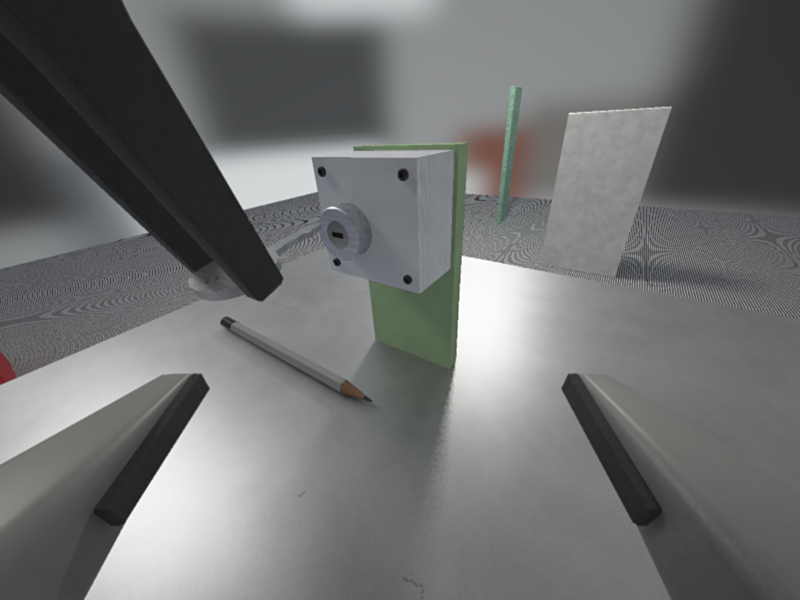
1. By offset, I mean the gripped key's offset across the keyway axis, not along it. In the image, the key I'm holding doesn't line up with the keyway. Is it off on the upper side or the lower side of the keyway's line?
upper

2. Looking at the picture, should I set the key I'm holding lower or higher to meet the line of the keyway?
lower

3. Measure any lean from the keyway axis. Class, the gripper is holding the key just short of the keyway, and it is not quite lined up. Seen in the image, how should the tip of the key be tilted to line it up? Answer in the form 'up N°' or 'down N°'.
down 7°

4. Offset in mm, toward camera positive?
3 mm
